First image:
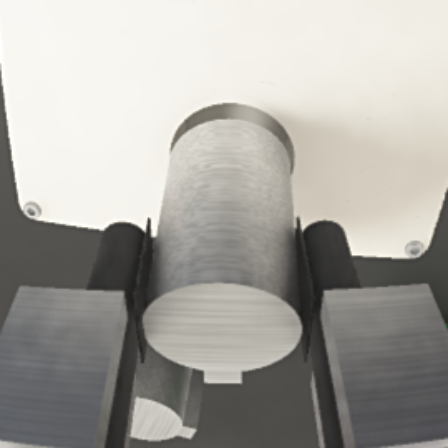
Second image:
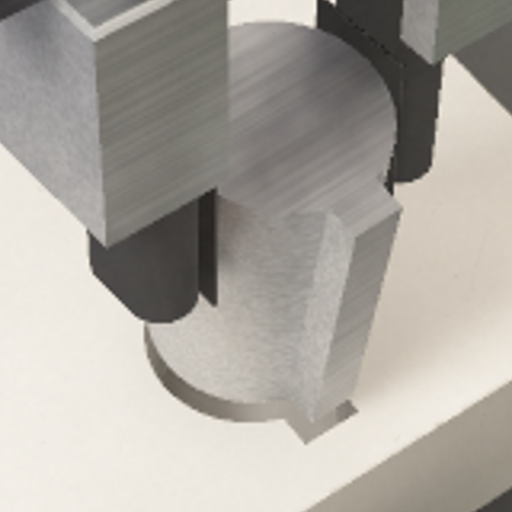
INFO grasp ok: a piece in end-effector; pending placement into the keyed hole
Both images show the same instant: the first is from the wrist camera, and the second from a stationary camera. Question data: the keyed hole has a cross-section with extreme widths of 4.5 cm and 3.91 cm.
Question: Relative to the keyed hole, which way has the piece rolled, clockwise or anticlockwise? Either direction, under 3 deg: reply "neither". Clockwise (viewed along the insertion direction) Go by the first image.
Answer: anticlockwise
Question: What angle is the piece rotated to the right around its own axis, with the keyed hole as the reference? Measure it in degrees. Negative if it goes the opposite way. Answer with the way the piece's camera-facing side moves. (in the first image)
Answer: -4
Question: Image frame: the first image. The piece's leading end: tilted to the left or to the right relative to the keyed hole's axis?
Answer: left
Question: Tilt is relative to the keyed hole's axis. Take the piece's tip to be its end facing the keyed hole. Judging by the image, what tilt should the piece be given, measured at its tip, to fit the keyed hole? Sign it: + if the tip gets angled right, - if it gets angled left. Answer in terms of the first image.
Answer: 4°
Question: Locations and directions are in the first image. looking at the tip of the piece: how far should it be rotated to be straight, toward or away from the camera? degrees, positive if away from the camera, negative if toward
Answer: +6°
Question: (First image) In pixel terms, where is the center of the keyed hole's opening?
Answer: (232, 158)
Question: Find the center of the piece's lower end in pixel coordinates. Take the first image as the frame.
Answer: (229, 168)
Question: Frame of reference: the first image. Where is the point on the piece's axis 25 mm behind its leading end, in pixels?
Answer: (226, 227)
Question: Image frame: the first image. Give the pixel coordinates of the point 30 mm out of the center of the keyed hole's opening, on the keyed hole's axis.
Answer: (222, 218)
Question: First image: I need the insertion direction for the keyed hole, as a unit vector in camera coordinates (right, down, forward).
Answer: [0.11, -0.43, 0.90]
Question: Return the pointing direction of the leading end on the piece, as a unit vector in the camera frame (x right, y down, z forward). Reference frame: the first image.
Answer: [0.05, -0.52, 0.85]
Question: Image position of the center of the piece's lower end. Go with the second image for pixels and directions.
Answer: (248, 314)
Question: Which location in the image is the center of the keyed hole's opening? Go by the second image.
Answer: (250, 332)
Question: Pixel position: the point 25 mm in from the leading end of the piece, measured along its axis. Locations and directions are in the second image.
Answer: (260, 237)
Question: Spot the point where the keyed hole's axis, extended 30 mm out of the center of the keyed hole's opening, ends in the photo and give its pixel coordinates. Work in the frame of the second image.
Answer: (246, 233)
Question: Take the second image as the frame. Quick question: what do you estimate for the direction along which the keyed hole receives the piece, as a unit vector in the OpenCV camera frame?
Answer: [-0.03, 0.46, 0.89]
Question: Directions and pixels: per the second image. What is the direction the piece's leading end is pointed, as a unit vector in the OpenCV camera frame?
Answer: [-0.14, 0.41, 0.90]
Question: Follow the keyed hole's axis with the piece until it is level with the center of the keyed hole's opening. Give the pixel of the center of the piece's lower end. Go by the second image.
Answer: (248, 332)
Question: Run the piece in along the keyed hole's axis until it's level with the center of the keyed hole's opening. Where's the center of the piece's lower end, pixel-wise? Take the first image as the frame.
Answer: (231, 158)
